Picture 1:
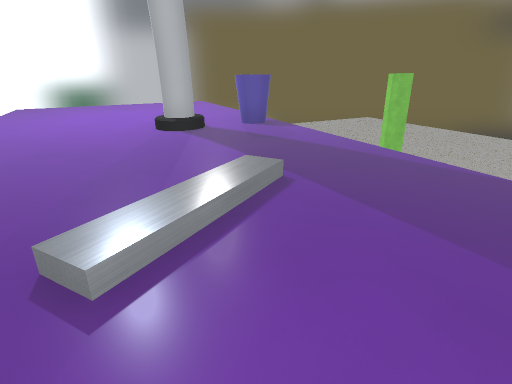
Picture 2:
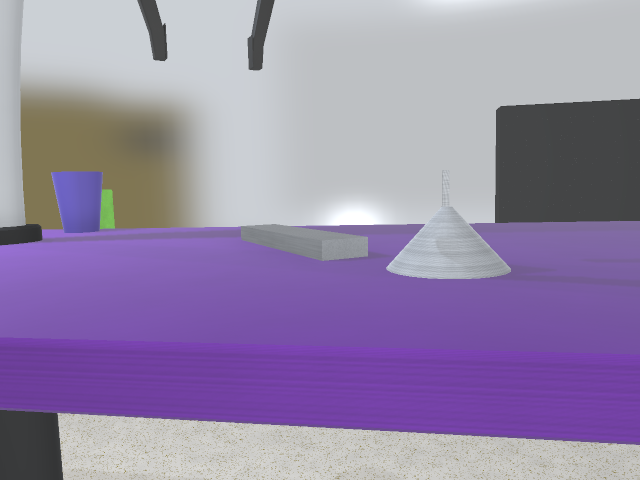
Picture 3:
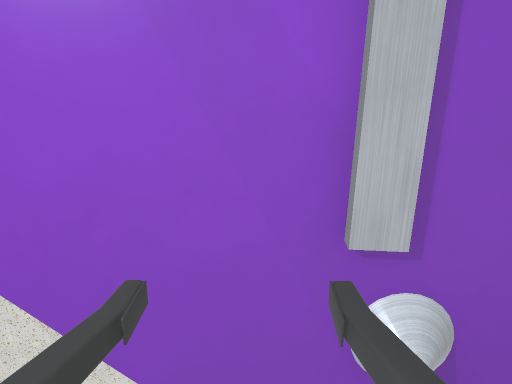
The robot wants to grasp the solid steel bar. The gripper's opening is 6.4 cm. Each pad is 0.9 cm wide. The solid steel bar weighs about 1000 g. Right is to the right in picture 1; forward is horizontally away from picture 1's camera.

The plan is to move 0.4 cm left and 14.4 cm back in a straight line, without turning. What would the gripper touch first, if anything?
Nothing
